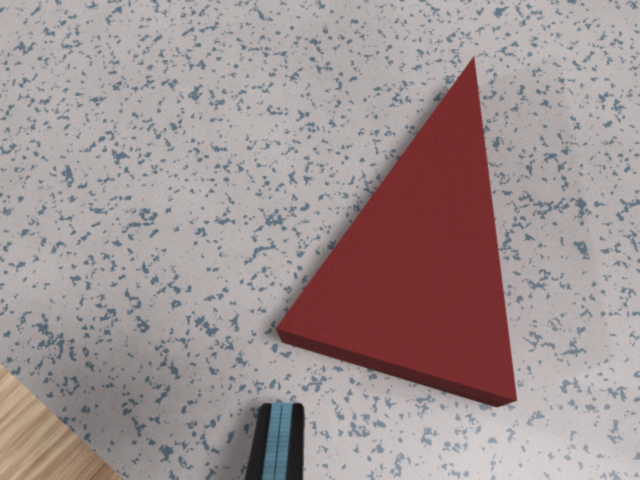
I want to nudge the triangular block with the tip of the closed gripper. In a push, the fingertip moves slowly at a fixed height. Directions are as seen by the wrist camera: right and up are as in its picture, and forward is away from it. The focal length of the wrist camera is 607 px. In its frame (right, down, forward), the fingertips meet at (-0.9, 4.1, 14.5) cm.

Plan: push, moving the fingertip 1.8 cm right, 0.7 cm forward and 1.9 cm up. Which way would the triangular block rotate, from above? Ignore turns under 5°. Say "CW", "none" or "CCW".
none

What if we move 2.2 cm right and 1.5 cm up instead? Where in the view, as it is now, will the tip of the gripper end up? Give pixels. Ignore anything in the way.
(374, 346)
